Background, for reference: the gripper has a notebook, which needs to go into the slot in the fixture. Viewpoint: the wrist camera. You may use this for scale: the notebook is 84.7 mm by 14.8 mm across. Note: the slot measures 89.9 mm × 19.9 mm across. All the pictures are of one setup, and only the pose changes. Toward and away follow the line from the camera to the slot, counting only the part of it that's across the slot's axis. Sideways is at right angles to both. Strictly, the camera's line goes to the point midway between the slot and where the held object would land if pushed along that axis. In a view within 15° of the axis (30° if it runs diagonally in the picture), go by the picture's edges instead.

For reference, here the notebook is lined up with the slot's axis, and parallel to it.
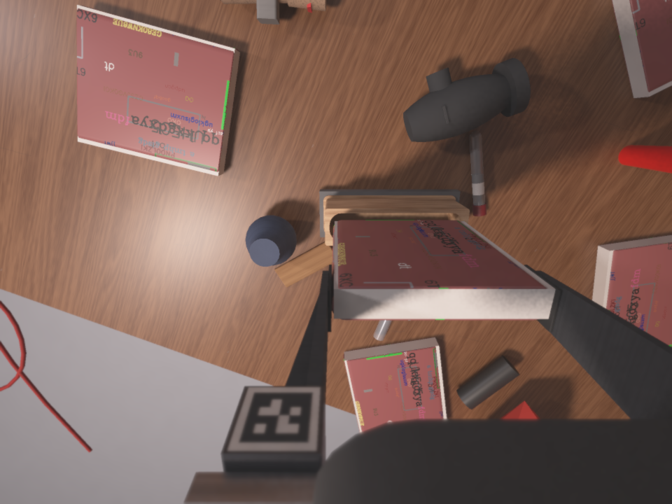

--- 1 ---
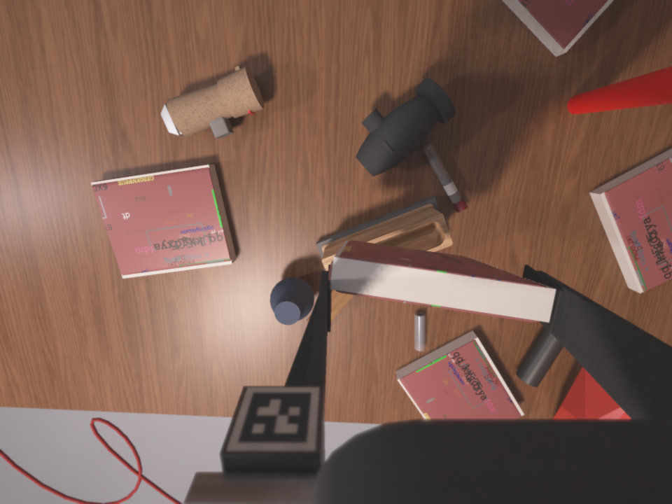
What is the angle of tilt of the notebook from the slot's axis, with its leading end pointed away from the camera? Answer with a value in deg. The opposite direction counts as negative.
+11

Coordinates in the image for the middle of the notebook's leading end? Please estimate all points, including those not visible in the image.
(406, 259)

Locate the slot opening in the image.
(386, 252)

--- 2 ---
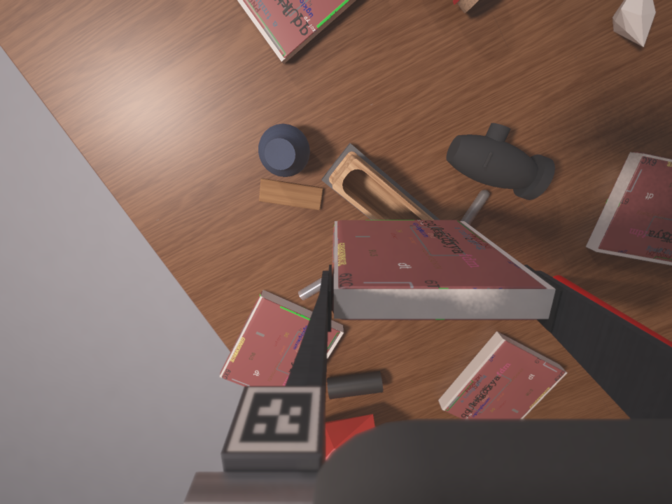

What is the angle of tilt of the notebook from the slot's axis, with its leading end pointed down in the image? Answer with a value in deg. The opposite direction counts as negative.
+1

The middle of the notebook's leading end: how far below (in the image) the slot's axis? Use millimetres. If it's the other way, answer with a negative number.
+3

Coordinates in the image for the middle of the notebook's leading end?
(398, 230)

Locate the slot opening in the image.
(394, 214)

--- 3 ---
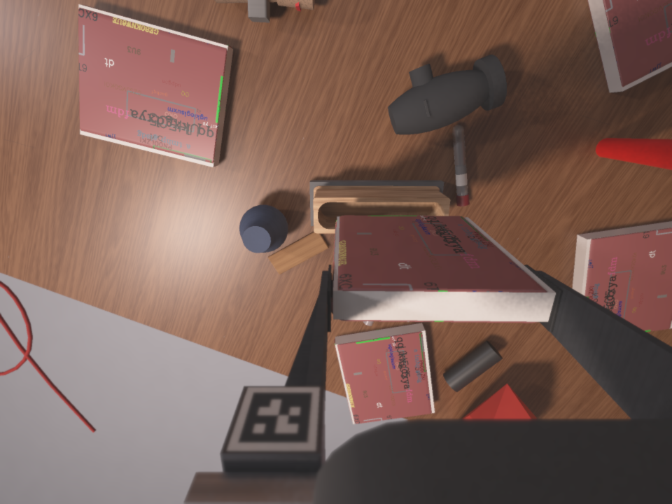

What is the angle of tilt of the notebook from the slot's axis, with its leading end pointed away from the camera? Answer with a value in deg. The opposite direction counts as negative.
-1

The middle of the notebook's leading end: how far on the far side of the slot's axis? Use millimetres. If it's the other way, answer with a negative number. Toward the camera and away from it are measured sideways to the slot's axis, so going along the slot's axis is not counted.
+6

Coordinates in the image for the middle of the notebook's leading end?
(400, 226)

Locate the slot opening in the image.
(380, 215)
